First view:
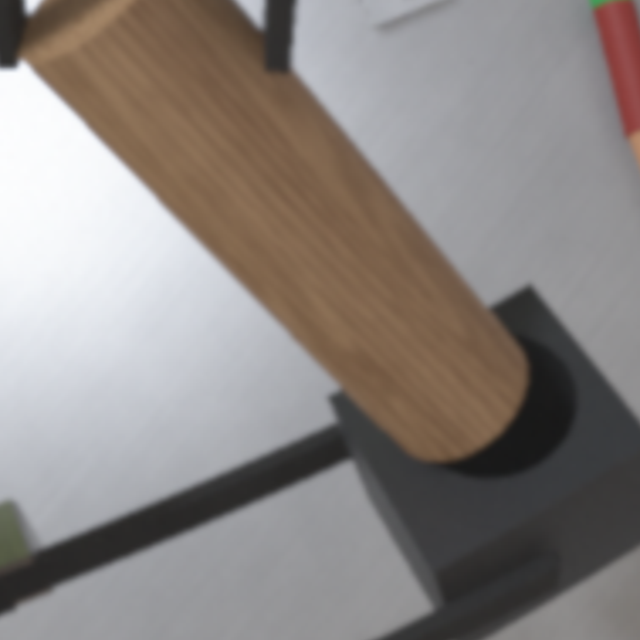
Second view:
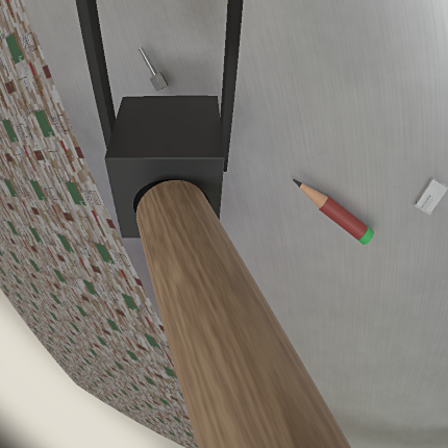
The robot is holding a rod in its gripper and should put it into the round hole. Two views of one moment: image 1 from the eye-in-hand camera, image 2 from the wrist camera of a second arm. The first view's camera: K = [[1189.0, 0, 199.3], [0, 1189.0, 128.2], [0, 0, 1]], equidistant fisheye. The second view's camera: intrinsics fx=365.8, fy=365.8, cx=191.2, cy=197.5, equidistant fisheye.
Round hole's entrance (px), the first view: (493, 403)
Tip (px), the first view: (457, 393)
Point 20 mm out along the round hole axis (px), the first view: (482, 341)
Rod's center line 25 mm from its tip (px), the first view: (381, 309)
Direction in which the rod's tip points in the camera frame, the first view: [0.60, 0.65, 0.47]
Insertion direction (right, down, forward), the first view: [0.29, 0.68, 0.68]
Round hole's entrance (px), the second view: (171, 207)
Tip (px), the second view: (172, 213)
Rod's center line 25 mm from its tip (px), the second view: (190, 256)
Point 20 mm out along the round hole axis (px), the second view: (169, 250)
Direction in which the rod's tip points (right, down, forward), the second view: [-0.25, -0.47, 0.84]
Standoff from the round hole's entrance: 7.9 mm
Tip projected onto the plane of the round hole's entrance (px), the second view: (173, 197)
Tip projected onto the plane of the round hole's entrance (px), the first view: (462, 417)
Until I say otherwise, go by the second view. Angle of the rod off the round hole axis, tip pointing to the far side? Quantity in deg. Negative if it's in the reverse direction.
+17
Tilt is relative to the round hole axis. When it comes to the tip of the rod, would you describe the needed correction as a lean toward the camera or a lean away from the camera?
Toward
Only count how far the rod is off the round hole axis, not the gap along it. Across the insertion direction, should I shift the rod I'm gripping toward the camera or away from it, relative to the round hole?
I should shift it away from the camera.
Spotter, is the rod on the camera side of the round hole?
Yes
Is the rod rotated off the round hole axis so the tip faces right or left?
Left
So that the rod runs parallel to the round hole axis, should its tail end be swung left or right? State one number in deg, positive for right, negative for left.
-13
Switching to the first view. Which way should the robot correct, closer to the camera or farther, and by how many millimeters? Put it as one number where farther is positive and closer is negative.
+1.2 mm
